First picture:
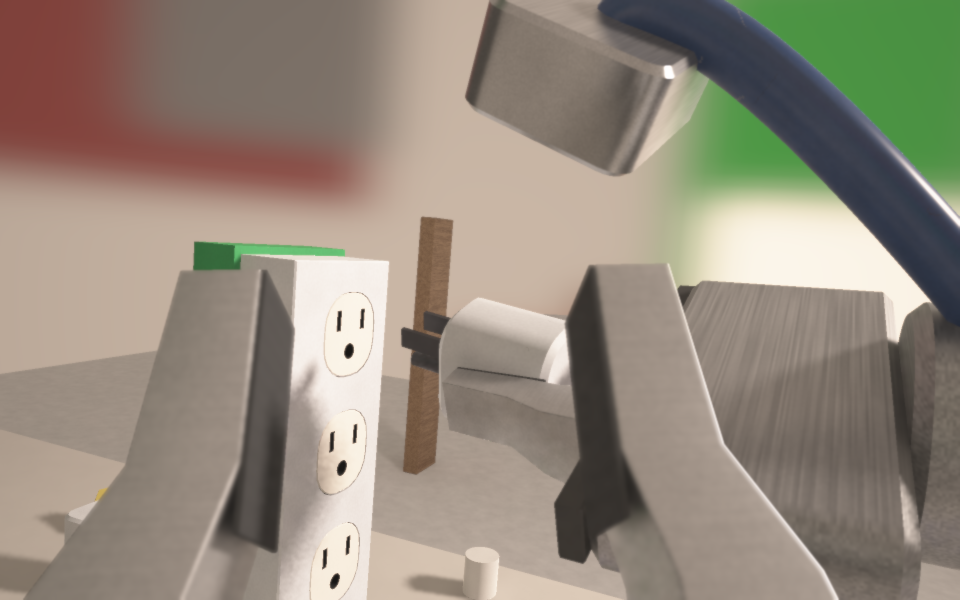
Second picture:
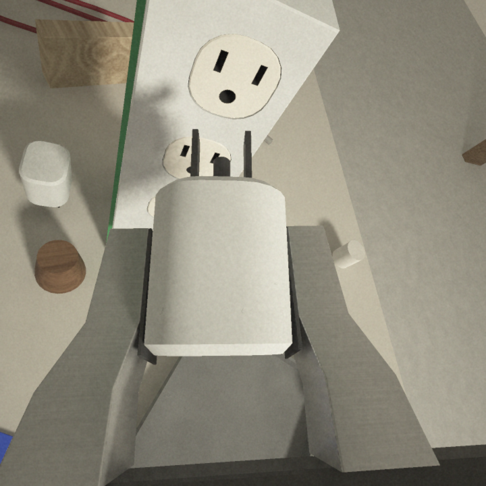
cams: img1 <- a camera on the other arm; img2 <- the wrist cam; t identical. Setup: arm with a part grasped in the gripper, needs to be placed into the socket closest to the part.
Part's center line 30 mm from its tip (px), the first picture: (496, 368)
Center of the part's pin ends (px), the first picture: (413, 341)
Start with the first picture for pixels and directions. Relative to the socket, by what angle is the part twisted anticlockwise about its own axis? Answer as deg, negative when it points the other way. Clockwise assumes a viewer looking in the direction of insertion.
20
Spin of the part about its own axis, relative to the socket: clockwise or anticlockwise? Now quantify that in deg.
Anticlockwise, 20 deg
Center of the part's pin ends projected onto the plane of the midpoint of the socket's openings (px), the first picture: (340, 329)
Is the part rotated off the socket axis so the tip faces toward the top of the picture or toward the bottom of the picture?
Up
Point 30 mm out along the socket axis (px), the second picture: (237, 159)
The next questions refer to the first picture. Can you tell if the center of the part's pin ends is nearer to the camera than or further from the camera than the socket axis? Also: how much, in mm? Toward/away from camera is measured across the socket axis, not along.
Nearer, 6 mm
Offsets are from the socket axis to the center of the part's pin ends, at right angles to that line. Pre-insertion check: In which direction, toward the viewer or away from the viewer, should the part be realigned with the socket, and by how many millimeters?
Away from the viewer, 6 mm
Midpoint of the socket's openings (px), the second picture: (234, 82)
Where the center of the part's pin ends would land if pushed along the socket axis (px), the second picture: (220, 71)
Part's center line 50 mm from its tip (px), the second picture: (219, 345)
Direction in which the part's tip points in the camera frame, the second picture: [-0.01, -0.96, 0.29]
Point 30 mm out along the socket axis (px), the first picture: (423, 346)
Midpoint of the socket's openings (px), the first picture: (350, 334)
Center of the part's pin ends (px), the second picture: (221, 148)
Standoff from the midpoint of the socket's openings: 29 mm
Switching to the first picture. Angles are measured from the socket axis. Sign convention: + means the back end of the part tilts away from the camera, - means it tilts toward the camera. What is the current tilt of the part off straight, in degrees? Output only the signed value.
+3
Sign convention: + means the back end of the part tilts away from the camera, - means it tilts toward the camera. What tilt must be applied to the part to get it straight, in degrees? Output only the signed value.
-3
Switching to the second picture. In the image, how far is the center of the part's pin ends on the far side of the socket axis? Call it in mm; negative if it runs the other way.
-4
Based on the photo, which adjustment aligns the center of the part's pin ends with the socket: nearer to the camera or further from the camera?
Further
